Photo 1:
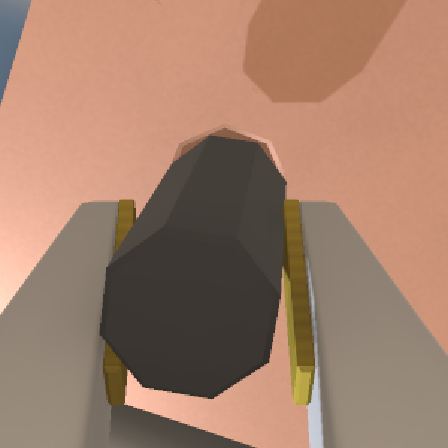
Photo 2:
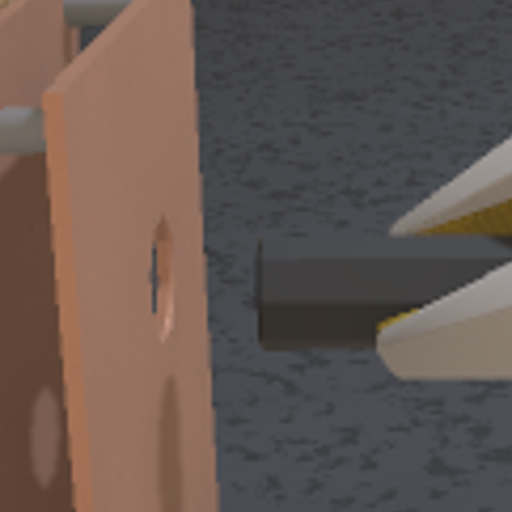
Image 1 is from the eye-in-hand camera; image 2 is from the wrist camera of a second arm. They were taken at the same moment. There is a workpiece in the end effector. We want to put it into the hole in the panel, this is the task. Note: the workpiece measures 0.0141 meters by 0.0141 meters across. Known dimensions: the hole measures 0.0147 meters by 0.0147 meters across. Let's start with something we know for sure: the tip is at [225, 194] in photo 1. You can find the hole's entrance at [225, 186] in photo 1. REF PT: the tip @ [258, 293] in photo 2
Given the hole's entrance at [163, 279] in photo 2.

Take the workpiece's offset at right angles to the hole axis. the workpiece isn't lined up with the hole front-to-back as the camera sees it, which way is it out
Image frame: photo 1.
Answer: forward, toward the camera
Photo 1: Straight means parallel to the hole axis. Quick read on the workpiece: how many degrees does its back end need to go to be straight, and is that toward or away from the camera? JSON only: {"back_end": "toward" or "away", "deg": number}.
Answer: {"back_end": "away", "deg": 4}
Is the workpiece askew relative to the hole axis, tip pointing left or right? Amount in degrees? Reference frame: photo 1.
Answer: Right, 5°
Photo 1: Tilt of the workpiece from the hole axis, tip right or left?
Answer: Right
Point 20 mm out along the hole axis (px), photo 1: [228, 235]
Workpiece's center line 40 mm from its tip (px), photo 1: [190, 310]
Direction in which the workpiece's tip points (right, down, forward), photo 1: [0.09, -0.33, 0.94]
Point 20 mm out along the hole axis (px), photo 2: [313, 279]
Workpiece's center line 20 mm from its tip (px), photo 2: [409, 292]
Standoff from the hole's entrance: 12 mm
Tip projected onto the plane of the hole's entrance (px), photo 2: [165, 294]
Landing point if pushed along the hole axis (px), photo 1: [224, 167]
